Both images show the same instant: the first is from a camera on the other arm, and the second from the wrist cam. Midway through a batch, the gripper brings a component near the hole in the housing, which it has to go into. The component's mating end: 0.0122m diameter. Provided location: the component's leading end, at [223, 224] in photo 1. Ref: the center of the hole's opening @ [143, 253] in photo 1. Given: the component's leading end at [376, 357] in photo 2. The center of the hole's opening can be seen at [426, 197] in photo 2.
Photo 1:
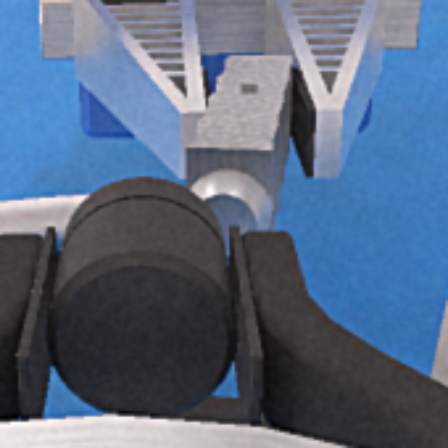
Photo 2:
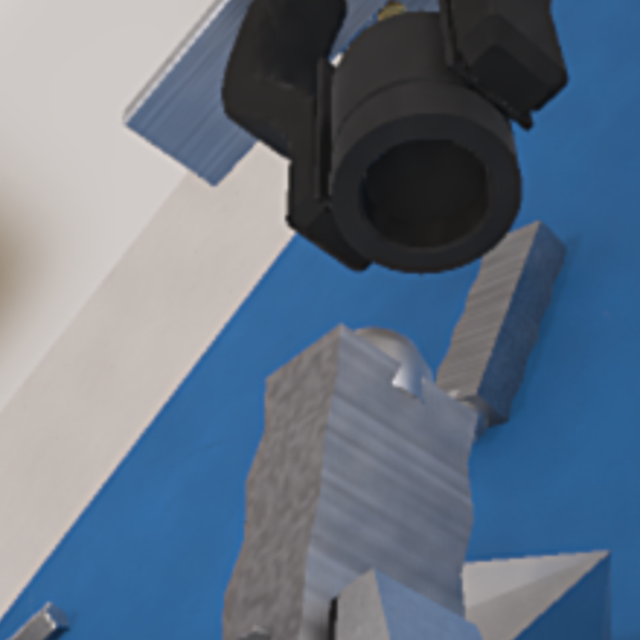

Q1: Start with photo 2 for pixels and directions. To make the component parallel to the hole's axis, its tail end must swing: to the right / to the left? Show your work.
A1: Tip at [376, 357]
20 mm back along its center line: [358, 515]
If it were straight, that would be at [381, 499]
The difference has a component of 24.8 px to the left
At about 10.72 px/mm, that's 24.8 / 10.72 = 2.3 mm
Its tail end leans asin(2.3 / 20) = 7° that way, so its tip points to the right
Answer: Right
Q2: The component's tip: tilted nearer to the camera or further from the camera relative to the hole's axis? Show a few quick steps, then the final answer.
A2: If it were straight, the component would be seen about 41° from end-on
It's seen about 48° from end-on
Its tail end leans 48 - 41 = 7° further from the camera, so its tip points nearer to the camera
Answer: Nearer
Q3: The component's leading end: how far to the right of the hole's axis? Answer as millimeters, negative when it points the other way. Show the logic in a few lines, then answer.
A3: Tip at [376, 357], hole at [426, 197]
Gap along the axis ≈ 15.0 mm
Pushed straight in, it lands at [374, 269]
Its miss has a component of 56.3 px to the left
Scale that way ≈ 9.1 px/mm
Offset = 56.3 / 9.1 = 6.2 mm
Answer: -6.2
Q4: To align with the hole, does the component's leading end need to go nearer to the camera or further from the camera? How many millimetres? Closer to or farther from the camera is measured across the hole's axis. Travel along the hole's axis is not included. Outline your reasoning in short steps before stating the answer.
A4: Photo 2: tip at [376, 357], hole at [426, 197]
Photo 1: tip at [223, 224], hole at [143, 253]
Let g be the gap along the axis, d the offset away from photo 2's camera, and s the offset to the right in photo 2
s ≈ -6.2 mm
In photo 2 it looks 15.8 mm out along the axis: 0.56 g + 0.83 d + 0.03 s = 15.8
In photo 1 it looks 4.3 mm out along the axis: 0.4 g - 0.63 d - 0.67 s = 4.3
Solving: g = 14.9 mm, d = 9.2 mm
Answer: Nearer, 9.2 mm
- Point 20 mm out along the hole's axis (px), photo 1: [144, 197]
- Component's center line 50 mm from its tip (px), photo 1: [254, 120]
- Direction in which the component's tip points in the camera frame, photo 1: [-0.24, 0.40, -0.88]
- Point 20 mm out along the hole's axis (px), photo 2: [436, 315]
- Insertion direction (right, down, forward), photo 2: [0.02, -0.69, 0.73]
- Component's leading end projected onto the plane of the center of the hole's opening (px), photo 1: [230, 269]
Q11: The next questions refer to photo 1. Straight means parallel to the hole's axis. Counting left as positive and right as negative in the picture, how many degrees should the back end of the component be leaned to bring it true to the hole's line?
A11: 9°
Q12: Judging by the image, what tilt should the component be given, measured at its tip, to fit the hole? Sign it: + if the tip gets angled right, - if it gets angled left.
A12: 9°
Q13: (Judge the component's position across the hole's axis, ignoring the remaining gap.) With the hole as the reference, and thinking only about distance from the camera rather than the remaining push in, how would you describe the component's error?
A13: Further from the camera than the target
